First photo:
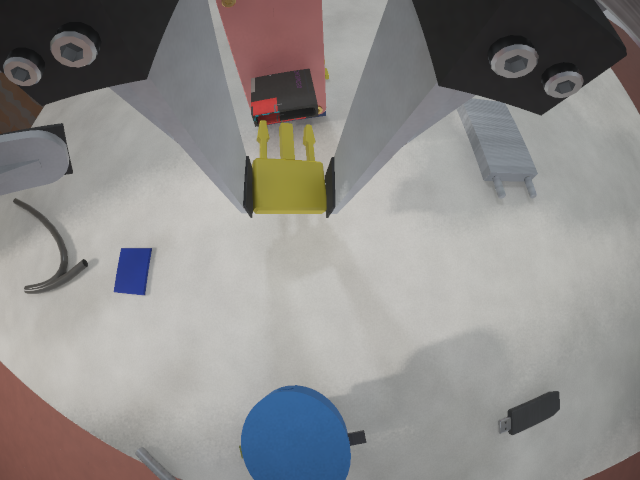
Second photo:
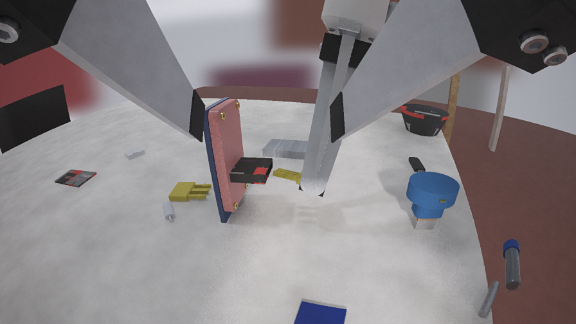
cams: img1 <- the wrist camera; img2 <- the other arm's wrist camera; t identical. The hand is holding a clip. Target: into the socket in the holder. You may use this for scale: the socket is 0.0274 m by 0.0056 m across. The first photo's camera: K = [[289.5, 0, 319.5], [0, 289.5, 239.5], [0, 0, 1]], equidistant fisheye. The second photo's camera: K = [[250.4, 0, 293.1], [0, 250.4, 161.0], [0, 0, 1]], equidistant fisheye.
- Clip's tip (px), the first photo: [285, 124]
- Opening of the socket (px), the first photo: [285, 115]
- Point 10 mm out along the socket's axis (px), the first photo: [287, 131]
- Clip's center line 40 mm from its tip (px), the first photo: [291, 210]
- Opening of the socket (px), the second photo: [269, 170]
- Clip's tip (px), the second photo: [275, 171]
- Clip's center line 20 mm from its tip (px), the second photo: [299, 177]
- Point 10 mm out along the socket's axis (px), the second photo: [281, 171]
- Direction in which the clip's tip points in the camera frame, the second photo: [-0.97, -0.23, 0.10]
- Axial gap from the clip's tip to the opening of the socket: 0.006 m
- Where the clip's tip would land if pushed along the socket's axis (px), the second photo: [269, 171]
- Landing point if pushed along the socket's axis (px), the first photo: [284, 116]
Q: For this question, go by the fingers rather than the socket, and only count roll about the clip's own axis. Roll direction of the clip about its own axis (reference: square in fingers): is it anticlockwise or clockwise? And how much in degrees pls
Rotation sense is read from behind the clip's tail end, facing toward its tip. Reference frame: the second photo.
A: Clockwise, 15°
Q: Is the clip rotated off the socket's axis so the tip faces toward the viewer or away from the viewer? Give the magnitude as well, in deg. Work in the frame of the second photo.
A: Toward, 2°
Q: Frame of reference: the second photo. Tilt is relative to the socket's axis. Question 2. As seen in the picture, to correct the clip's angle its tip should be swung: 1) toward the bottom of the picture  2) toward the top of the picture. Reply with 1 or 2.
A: 1
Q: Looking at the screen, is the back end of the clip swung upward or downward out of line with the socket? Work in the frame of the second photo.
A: downward
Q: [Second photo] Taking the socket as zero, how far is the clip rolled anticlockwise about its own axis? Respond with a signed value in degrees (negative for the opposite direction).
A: -22
